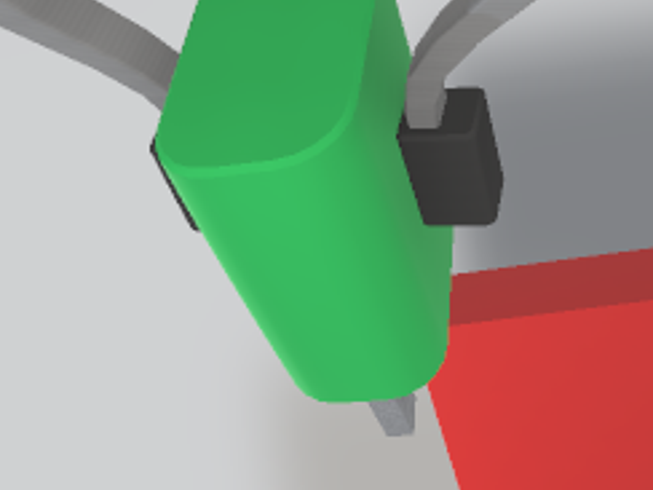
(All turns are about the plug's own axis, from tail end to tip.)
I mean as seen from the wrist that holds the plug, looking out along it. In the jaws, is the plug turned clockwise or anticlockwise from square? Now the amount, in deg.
anticlockwise, 6 deg
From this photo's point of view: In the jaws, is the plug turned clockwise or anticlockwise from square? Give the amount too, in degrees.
anticlockwise, 6 deg
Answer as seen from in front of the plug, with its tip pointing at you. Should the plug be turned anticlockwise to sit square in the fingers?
yes
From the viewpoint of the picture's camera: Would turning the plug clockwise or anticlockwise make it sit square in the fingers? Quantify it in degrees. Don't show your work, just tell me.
clockwise, 6 deg
